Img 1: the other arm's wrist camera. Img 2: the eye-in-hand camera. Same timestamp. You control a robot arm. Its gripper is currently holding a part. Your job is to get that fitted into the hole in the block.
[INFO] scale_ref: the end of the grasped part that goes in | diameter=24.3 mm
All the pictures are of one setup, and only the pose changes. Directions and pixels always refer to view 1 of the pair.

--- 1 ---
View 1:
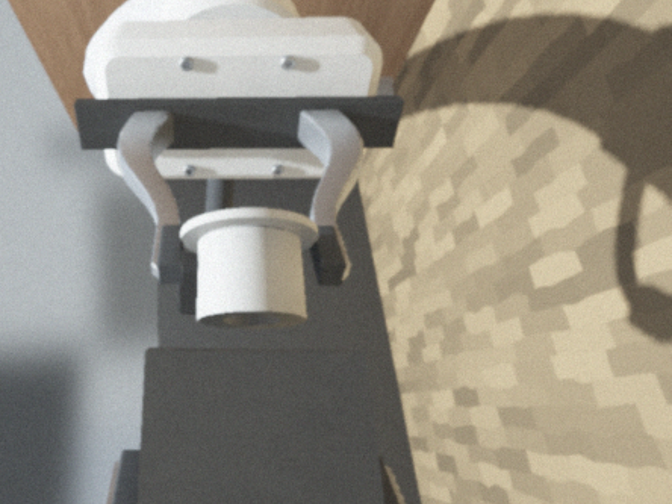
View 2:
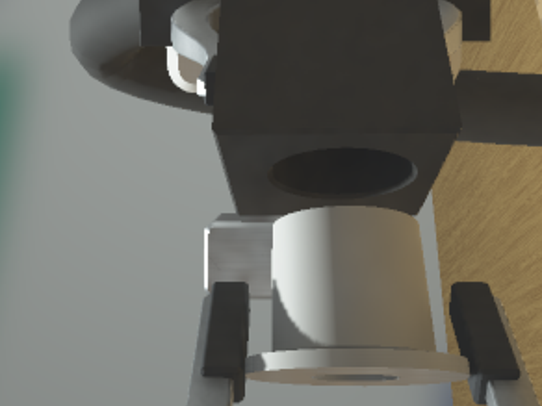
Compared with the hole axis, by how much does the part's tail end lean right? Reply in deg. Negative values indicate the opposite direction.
0

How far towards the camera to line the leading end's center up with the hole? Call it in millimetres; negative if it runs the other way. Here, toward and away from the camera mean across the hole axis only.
0.0

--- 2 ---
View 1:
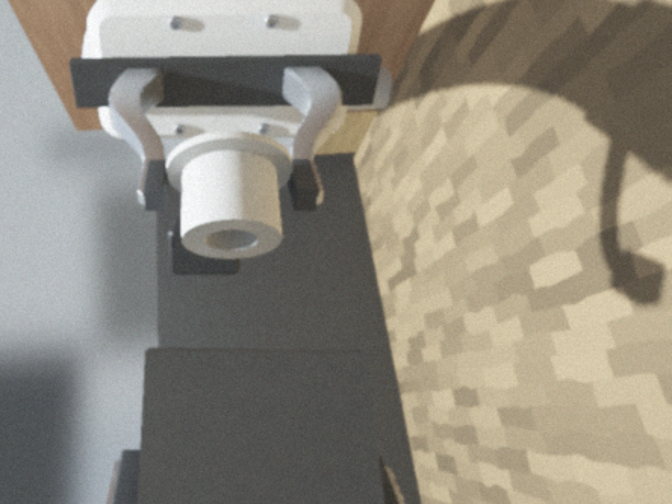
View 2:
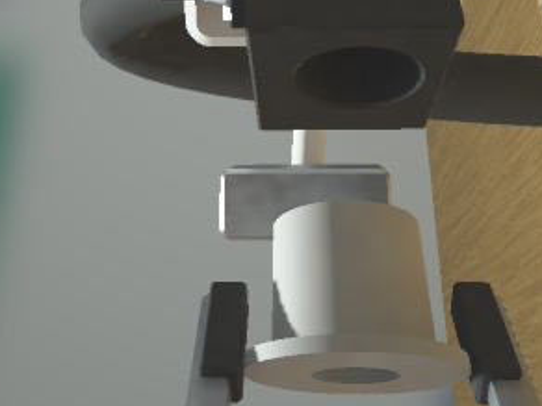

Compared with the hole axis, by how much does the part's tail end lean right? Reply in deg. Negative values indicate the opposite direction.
-1

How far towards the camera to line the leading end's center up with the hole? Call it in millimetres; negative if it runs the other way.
0.1

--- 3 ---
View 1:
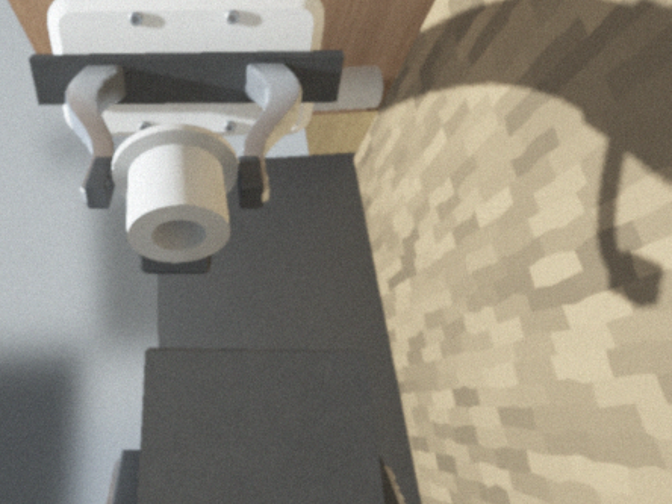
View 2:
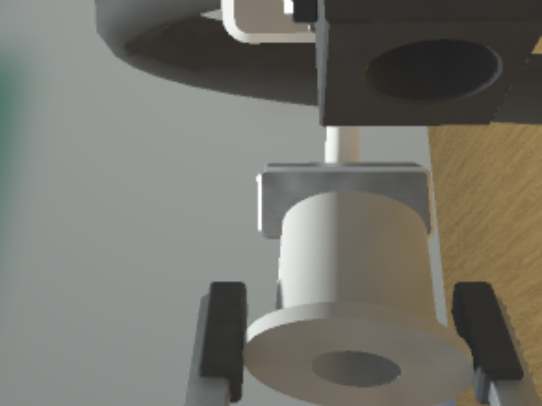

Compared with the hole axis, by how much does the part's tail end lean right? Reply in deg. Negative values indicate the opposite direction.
-5

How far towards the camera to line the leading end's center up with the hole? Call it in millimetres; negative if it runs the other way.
-4.3

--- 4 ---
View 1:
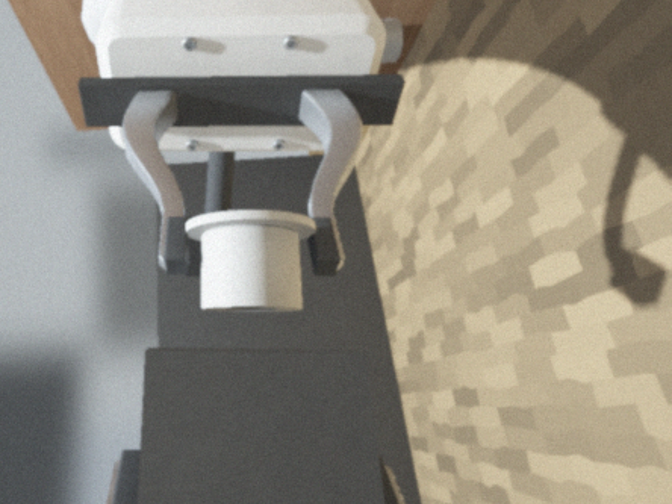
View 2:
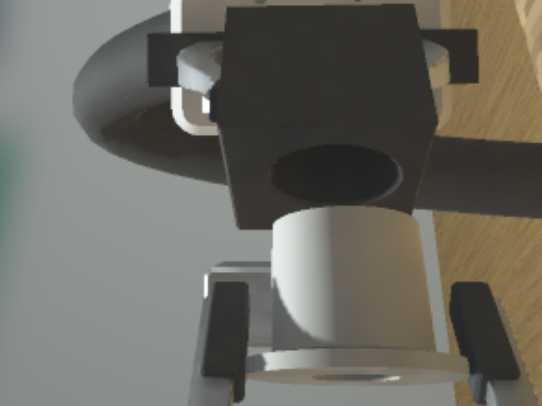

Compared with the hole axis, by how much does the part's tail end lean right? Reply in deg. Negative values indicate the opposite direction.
1

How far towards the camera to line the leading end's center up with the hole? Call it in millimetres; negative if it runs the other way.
8.7

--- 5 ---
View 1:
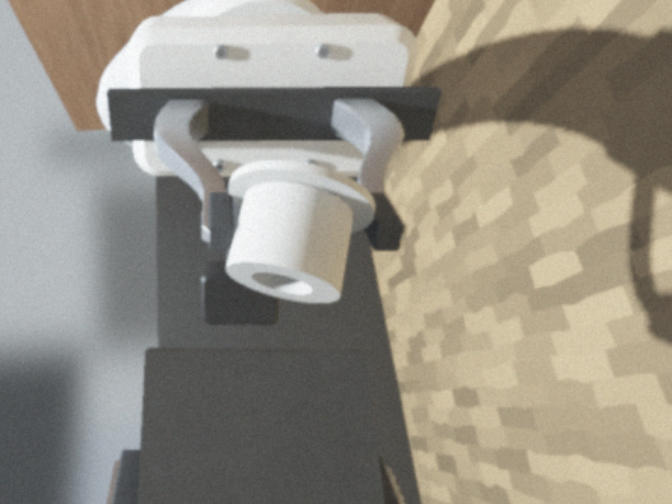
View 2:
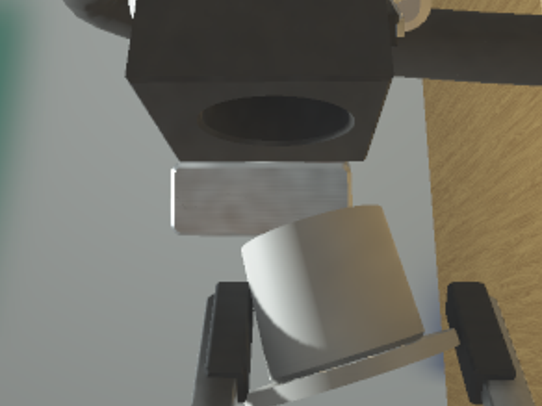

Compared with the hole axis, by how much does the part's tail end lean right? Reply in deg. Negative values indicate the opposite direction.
15

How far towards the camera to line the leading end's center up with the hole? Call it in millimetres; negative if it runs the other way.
-8.5
